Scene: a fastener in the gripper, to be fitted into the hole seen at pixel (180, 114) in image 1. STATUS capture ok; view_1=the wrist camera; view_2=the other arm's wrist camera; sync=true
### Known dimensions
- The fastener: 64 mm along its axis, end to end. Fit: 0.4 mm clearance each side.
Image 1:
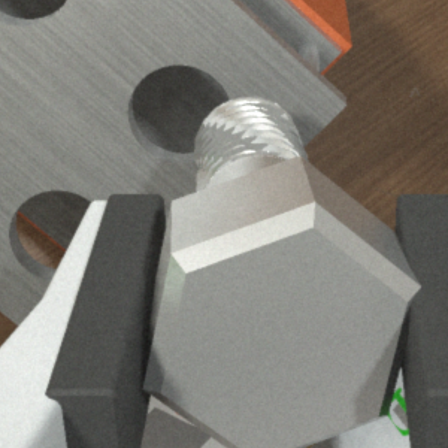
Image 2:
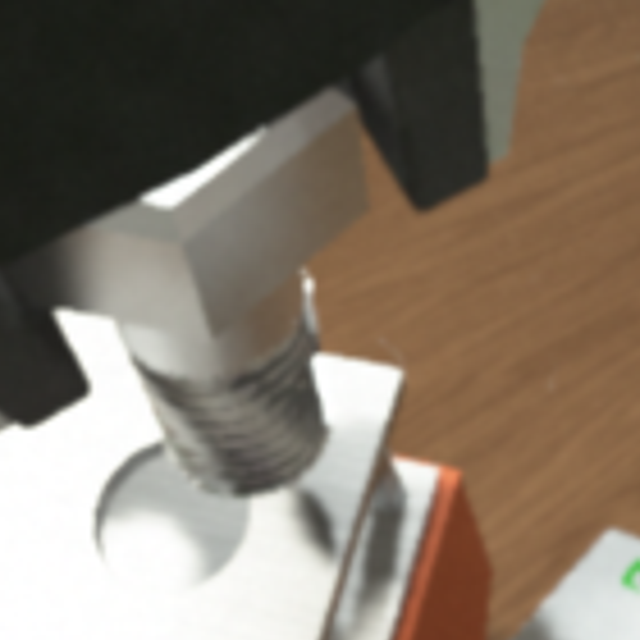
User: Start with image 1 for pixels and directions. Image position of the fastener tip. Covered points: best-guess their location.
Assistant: (247, 145)
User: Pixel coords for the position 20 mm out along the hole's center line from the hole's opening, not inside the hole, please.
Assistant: (165, 156)
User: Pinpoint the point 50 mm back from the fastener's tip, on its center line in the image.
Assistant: (274, 286)
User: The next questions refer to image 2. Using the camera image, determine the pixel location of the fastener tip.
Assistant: (248, 425)
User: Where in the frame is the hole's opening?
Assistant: (170, 514)
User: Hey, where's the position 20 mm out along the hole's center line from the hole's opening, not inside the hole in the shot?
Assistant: (116, 454)
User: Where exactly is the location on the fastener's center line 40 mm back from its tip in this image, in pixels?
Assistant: (188, 224)
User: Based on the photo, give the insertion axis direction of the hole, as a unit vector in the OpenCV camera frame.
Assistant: [0.20, 0.26, 0.95]
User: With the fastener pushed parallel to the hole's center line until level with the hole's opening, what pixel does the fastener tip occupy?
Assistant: (274, 465)
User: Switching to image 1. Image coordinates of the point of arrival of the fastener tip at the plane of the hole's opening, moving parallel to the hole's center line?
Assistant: (251, 119)
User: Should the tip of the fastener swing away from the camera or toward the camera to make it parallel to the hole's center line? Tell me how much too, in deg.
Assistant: toward, 3°
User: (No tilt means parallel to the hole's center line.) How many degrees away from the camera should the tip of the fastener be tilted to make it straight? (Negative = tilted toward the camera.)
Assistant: -3°
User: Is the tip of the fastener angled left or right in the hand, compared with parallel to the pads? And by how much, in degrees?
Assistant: left, 8°
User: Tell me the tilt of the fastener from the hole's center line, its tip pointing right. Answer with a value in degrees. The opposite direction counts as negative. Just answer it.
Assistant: -7
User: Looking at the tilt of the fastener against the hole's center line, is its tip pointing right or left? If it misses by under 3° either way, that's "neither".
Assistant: left
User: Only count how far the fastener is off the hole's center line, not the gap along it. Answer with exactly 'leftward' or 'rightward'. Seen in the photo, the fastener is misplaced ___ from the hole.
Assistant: rightward
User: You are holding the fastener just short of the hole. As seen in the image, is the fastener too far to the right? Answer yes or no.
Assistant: Yes
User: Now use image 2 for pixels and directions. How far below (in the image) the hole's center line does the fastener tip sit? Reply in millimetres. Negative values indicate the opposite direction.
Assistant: -5
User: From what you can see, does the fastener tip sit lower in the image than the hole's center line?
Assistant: no
